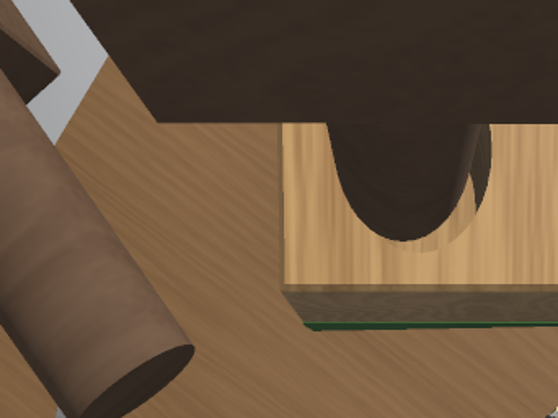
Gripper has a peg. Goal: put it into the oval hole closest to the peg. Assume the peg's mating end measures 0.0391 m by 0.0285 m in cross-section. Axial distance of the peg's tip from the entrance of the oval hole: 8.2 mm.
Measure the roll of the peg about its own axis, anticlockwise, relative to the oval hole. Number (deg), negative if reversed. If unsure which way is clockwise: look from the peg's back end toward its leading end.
0

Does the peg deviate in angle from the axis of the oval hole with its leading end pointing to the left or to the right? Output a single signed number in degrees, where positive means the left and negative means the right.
0

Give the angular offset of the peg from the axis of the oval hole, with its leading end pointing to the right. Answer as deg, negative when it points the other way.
0

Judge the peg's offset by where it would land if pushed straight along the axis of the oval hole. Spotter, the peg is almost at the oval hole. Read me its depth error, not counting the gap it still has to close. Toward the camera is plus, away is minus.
+0.7 mm

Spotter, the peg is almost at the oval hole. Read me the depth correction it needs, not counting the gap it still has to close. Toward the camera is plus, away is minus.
-0.7 mm

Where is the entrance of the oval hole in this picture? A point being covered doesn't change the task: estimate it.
[419, 151]

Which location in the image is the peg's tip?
[403, 141]

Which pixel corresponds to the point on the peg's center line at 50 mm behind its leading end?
[404, 29]

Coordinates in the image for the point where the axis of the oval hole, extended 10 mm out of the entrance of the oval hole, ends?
[420, 135]

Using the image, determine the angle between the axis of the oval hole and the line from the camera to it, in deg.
17°

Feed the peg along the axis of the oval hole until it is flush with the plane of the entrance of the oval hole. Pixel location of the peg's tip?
[403, 154]

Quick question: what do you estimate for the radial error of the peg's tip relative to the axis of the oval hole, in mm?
3.5 mm
